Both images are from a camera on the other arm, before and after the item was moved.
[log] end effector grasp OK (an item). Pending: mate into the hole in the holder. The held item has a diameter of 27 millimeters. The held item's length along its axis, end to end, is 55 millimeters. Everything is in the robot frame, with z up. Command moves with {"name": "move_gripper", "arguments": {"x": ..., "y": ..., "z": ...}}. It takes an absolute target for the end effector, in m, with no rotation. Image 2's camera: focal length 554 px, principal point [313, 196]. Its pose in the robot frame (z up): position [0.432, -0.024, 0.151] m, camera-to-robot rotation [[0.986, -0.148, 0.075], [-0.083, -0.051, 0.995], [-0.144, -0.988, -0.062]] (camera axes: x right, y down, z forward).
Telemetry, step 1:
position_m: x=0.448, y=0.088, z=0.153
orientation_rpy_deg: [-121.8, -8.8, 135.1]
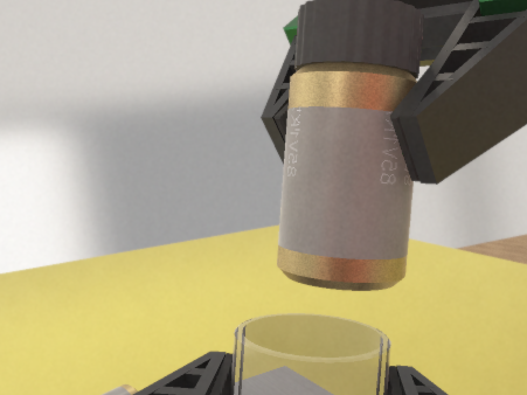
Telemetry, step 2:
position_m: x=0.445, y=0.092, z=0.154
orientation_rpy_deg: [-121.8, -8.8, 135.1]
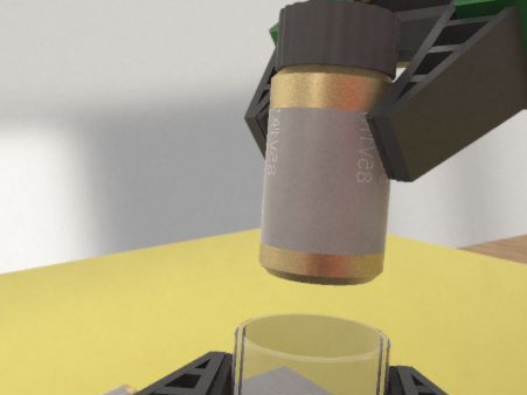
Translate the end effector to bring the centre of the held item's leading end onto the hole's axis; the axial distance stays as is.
{"name": "move_gripper", "arguments": {"x": 0.444, "y": 0.092, "z": 0.154}}
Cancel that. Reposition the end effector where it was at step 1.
{"name": "move_gripper", "arguments": {"x": 0.448, "y": 0.088, "z": 0.153}}
